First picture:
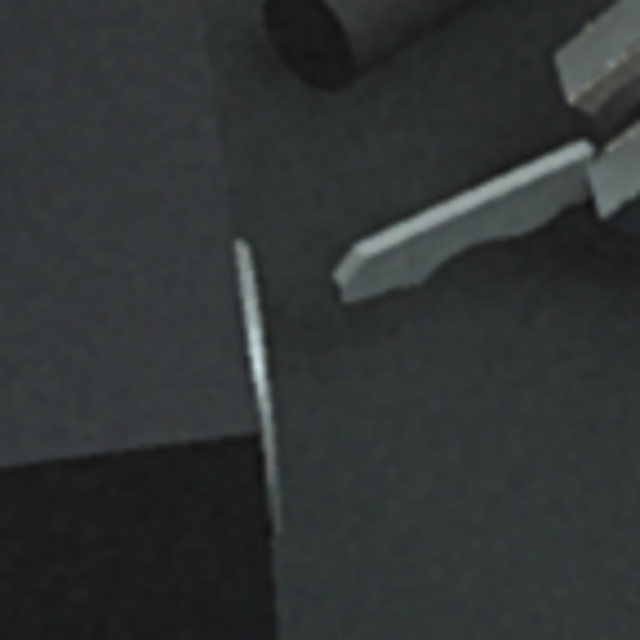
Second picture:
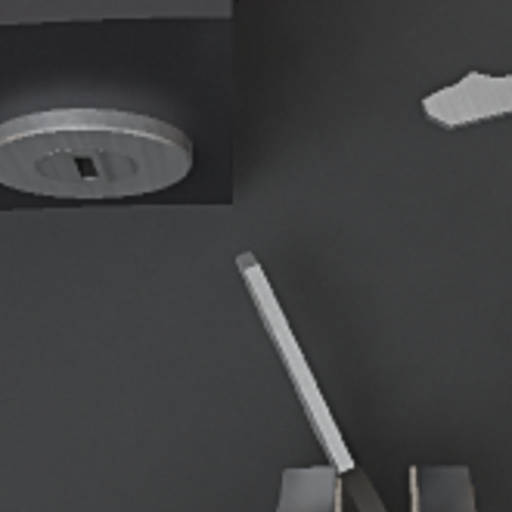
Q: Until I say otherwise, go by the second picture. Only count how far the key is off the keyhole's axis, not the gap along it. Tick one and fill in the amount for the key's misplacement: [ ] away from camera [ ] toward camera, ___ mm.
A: Away from camera, 9 mm
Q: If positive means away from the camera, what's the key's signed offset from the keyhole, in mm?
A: +9 mm
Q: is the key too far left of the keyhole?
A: no
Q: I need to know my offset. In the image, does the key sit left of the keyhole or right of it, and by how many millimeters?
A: Right of it, 22 mm
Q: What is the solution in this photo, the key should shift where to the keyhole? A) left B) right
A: A
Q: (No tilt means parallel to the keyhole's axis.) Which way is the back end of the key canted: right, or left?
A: It's canted right.
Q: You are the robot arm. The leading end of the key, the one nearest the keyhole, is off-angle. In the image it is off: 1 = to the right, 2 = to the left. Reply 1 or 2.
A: 2
